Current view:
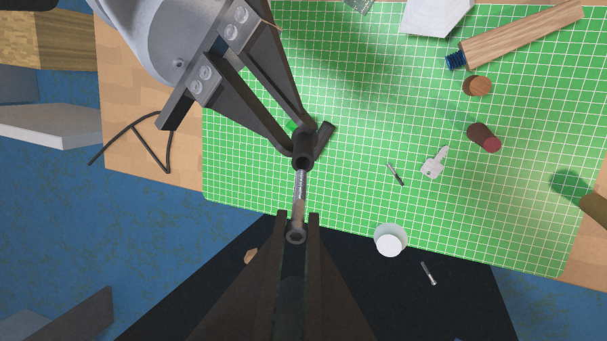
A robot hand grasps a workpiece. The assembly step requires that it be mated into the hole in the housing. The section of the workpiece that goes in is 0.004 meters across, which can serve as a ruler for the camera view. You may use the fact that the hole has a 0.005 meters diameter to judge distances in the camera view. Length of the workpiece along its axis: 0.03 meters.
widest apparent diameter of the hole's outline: 15 px
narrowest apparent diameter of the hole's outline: 13 px
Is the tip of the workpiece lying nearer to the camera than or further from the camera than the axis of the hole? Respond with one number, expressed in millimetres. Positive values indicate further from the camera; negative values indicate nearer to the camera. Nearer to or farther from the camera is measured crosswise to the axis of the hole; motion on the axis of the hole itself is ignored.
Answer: 3
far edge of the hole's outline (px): (302, 169)
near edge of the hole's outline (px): (303, 156)
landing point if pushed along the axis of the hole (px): (301, 171)
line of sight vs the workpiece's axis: 33°
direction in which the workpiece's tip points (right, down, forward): [0.04, -0.54, 0.84]
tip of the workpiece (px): (301, 173)
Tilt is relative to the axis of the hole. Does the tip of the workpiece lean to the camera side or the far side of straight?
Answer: It leans to the camera side, by 5°.
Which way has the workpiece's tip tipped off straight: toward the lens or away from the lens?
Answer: Toward the lens, by 5°.
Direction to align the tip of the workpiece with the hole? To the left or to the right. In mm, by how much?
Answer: 0 mm
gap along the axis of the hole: 2 mm
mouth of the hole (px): (302, 163)
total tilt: 5°
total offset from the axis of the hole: 3 mm
